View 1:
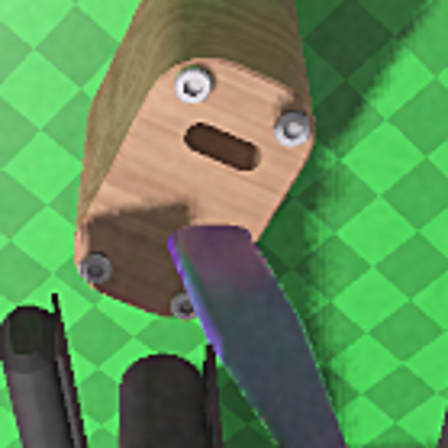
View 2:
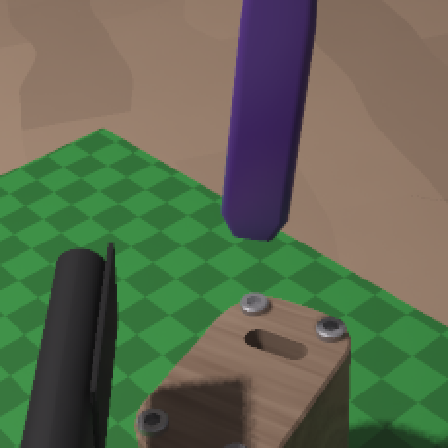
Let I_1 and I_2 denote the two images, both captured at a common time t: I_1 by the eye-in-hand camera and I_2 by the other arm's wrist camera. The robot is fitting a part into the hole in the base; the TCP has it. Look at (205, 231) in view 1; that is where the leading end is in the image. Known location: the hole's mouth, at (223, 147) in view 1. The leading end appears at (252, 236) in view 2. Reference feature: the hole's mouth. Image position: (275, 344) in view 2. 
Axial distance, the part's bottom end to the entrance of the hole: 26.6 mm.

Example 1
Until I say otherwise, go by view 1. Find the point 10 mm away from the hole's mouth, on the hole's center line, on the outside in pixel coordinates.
(224, 177)
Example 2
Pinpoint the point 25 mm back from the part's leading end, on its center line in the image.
(236, 293)
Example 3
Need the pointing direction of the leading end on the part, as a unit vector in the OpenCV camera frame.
[-0.08, -0.46, 0.88]
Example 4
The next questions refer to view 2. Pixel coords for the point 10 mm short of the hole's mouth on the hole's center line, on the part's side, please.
(274, 306)
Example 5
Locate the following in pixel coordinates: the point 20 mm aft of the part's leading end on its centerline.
(265, 129)
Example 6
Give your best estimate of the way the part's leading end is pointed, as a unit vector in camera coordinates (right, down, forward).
[-0.06, 0.87, 0.49]
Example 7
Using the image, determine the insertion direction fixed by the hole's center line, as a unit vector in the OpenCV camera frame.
[0.11, 0.76, 0.65]
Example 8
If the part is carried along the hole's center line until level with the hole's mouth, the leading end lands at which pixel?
(259, 343)
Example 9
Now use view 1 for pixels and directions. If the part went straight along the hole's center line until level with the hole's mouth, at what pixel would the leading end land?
(202, 146)
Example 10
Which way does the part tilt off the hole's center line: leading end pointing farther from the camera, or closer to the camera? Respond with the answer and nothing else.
farther
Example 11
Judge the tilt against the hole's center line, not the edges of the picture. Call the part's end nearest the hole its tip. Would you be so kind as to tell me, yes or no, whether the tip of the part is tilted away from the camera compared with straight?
Yes
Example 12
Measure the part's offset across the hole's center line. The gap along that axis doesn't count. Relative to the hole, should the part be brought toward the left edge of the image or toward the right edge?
It should be brought toward the right edge.
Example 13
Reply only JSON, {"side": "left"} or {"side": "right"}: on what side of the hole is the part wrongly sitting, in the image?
{"side": "left"}
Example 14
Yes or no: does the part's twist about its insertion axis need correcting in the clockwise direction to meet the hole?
Yes
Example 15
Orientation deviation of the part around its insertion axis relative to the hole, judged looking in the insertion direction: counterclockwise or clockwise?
counterclockwise
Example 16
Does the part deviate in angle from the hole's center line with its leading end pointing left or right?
left
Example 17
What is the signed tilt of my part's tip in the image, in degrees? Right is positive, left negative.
-9.0°
